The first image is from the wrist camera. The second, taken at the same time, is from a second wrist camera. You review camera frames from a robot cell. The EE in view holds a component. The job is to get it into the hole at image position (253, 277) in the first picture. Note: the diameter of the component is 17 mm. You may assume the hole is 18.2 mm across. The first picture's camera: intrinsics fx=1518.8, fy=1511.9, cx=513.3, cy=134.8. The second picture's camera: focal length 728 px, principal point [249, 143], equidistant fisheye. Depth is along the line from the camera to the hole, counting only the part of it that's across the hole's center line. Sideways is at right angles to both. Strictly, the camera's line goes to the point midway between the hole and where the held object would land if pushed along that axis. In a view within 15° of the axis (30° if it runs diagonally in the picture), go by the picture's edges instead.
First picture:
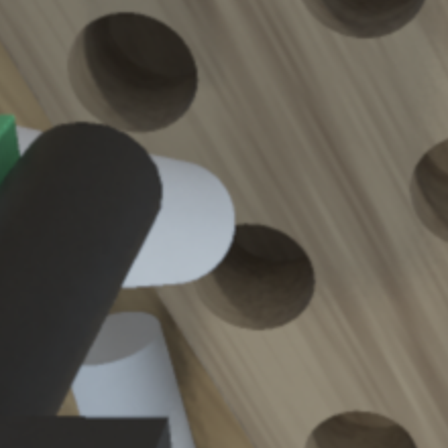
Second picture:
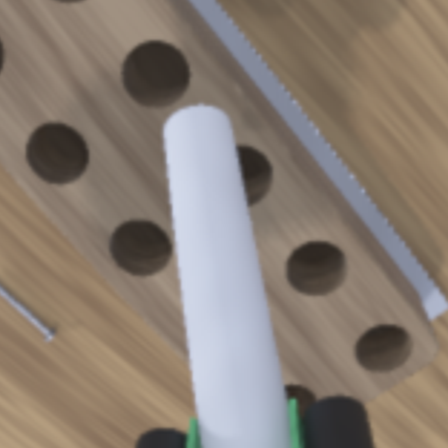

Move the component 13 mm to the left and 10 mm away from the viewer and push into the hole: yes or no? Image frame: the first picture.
No. That move goes the wrong way. Swing the component's rear end 14° to the right and 26° away from the viewer, pivoting on its tip. Shift the component 13 mm to the right and 10 mm away from the viewer. Then guide it straight in.
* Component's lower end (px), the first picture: [173, 221]
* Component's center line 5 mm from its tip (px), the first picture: [163, 221]
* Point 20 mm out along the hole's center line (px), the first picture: [227, 351]
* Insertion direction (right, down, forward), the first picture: [0.02, -0.42, 0.91]
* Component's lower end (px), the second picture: [197, 130]
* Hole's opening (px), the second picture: [155, 74]
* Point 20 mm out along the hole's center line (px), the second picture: [145, 93]
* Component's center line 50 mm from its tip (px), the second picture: [224, 299]
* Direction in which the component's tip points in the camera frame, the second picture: [-0.16, -0.71, 0.69]
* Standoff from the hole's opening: 10 mm
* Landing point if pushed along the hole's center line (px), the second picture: [200, 119]
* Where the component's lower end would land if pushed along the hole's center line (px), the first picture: [189, 189]
